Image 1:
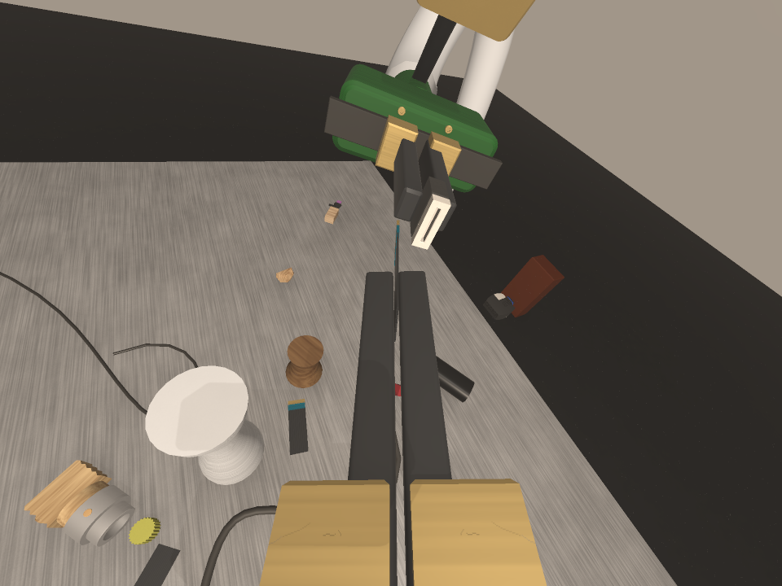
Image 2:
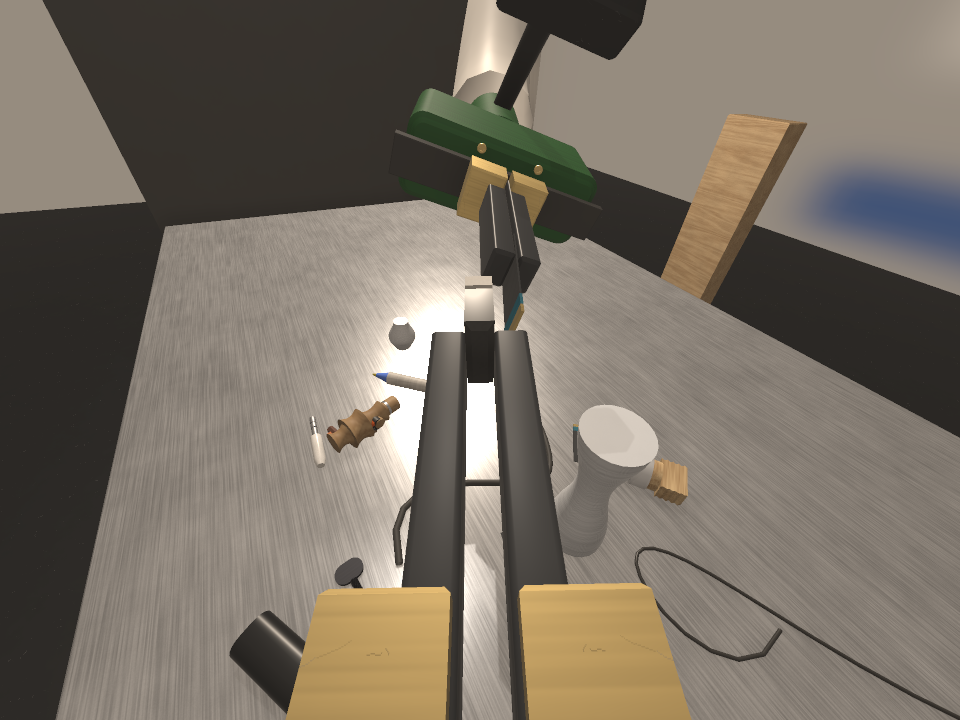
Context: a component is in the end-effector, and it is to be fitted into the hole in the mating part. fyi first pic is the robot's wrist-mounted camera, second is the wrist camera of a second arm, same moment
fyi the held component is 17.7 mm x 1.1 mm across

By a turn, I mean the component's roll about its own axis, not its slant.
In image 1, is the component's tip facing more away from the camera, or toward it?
away

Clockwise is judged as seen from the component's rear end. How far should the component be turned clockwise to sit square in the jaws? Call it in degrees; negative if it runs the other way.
-4

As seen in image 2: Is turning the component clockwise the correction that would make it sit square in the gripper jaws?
yes

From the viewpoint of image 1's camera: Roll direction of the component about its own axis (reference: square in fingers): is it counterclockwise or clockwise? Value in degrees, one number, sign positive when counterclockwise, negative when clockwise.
-4
